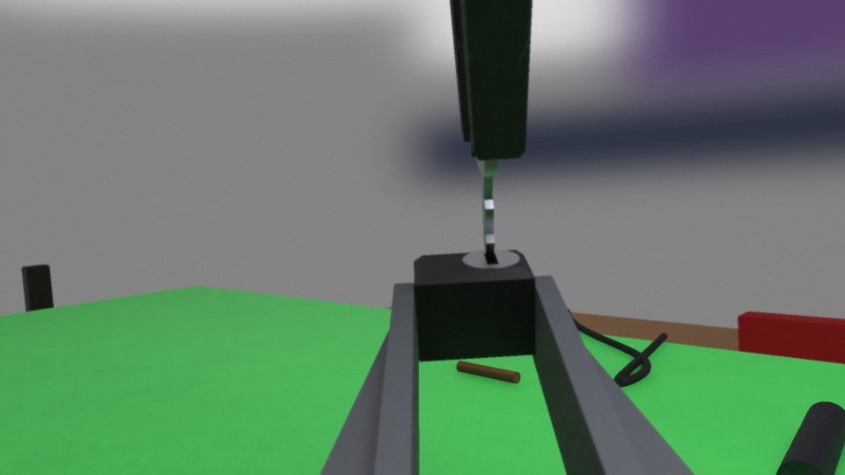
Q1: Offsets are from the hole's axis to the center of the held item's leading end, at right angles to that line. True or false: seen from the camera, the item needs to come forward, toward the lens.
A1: True
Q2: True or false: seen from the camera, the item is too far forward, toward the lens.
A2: False
